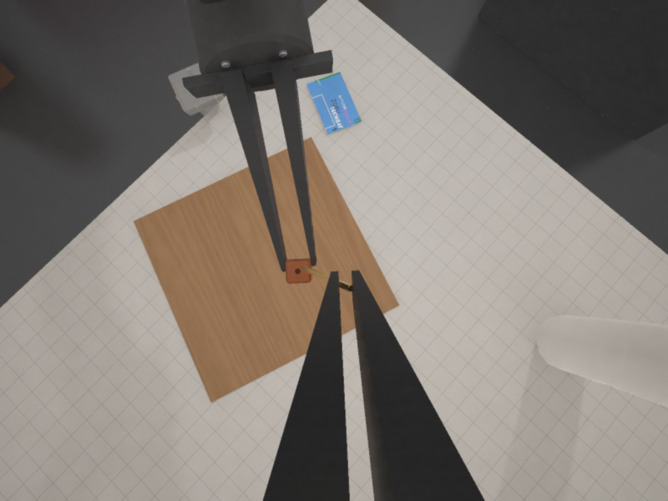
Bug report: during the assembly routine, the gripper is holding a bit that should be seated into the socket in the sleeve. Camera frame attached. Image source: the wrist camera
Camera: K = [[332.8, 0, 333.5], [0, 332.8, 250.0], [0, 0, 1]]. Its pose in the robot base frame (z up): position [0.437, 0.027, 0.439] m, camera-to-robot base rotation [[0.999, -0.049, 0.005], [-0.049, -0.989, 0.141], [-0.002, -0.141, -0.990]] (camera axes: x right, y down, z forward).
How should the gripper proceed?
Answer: Swing the bit's back end 21° left and 6° up in the image, pivoting on its tip. Move the bit 3.9 mm left and 2.5 mm down in the image. Then slide it straight in.
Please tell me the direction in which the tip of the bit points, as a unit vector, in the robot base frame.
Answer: [-0.37, 0.23, -0.90]
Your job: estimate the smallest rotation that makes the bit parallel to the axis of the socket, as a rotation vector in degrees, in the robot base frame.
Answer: [-7, -21, -2]
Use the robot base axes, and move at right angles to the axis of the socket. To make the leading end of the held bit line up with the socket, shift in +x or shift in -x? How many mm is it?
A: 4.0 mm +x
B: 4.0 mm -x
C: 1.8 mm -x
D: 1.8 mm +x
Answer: B
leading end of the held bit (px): [303, 267]
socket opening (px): [297, 271]
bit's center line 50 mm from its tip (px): [335, 281]
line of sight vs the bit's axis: 19°
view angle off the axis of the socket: 5°
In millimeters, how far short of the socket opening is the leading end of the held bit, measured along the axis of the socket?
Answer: Unclear when looking along the axis: roughly 4 to 26 mm. A look from the side would help.
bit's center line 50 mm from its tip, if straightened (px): [295, 270]
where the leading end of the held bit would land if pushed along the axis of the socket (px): [304, 267]
